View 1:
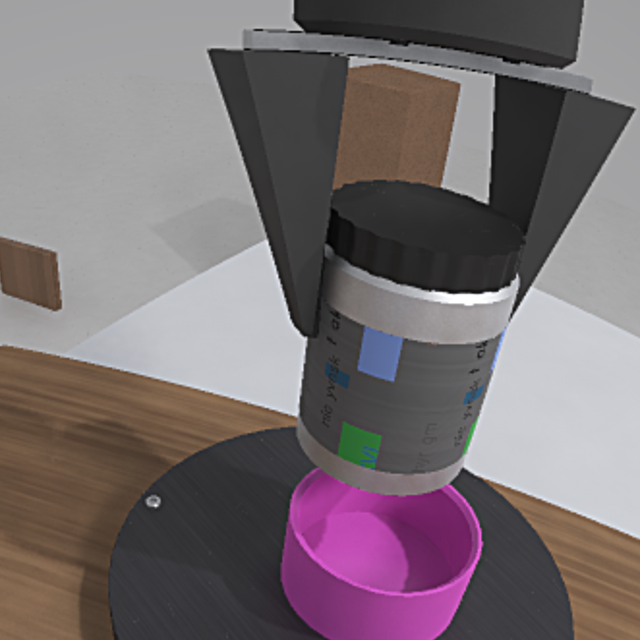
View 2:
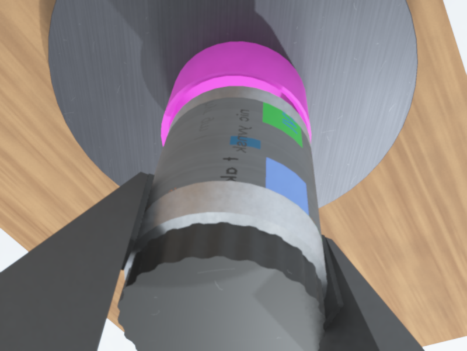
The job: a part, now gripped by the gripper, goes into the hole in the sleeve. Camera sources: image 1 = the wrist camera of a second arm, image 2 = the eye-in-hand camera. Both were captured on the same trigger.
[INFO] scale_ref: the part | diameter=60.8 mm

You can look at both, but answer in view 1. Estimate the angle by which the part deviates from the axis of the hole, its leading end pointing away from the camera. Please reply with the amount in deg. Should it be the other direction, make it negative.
0
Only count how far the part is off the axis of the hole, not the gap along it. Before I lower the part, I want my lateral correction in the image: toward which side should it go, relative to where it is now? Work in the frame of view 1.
The right.
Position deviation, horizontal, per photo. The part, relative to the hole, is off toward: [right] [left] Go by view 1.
Left
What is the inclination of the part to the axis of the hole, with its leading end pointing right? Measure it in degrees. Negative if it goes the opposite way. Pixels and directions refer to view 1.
0
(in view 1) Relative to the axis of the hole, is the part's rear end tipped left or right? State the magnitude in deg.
0°
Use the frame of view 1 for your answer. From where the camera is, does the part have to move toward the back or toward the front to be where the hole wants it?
front
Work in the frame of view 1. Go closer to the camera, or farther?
Closer.
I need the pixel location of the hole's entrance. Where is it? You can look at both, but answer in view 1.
[387, 519]
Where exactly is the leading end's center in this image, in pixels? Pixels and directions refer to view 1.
[380, 441]
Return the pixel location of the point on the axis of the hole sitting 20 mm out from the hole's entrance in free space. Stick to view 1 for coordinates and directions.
[398, 480]
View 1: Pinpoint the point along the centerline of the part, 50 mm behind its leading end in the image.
[406, 322]
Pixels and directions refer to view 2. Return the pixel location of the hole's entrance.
[235, 140]
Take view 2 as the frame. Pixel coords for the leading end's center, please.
[238, 148]
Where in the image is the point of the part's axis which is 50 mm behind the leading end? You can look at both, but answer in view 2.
[230, 230]
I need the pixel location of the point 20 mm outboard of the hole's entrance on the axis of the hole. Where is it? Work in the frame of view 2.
[233, 164]
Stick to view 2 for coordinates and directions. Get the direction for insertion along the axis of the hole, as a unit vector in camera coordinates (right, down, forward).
[0.06, -0.61, 0.79]
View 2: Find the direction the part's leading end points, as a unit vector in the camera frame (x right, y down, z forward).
[0.07, -0.61, 0.79]
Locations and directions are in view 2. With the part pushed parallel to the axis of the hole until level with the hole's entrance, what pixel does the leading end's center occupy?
[241, 116]
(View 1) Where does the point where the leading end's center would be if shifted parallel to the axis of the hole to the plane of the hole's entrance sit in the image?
[367, 495]
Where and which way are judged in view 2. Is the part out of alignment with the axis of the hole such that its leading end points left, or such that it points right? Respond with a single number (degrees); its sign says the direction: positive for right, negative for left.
0
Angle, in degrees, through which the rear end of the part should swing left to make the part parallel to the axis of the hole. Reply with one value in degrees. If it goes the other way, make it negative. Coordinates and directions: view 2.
0
